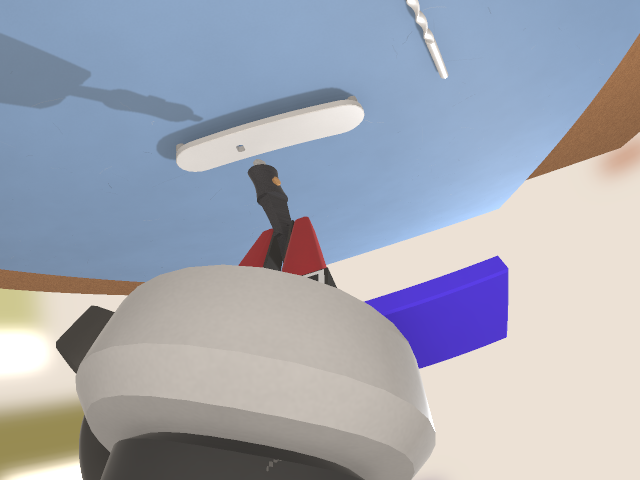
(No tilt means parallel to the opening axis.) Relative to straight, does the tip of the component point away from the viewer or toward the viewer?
away

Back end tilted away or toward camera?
toward

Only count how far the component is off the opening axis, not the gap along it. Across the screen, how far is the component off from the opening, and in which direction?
8.2 mm to the right

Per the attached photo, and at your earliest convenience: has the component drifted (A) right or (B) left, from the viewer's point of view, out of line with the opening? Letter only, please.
A

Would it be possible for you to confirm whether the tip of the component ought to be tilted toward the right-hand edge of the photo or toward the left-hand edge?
It ought to be tilted toward the right-hand edge.

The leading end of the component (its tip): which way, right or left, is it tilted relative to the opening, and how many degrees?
Left, 6.4°

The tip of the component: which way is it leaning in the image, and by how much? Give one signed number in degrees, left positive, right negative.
6.4°

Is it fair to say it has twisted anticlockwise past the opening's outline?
Yes

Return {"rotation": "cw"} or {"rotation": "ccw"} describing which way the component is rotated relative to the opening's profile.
{"rotation": "ccw"}

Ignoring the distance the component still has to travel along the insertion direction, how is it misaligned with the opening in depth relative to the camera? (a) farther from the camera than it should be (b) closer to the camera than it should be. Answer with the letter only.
b

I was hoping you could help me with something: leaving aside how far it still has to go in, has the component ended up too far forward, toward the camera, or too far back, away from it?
forward

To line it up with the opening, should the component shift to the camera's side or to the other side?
the other side
